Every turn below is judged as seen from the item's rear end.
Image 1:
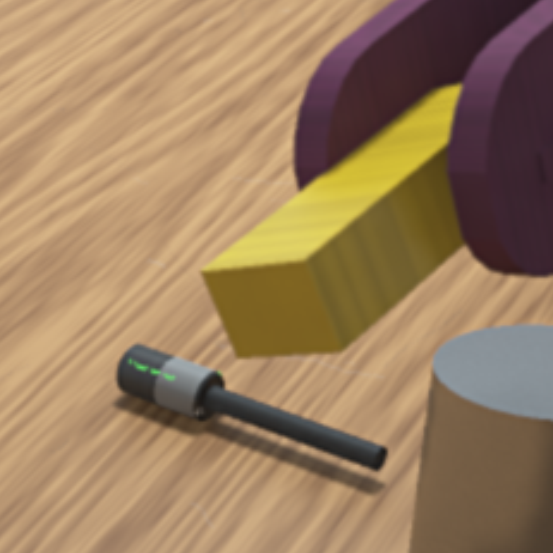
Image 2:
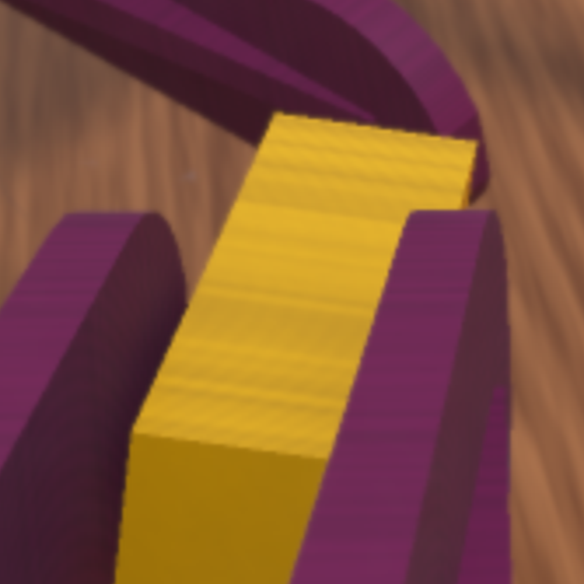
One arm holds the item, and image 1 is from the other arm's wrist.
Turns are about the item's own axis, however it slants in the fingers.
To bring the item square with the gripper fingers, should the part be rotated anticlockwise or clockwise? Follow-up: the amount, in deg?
9° anticlockwise
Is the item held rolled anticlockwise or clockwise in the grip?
clockwise
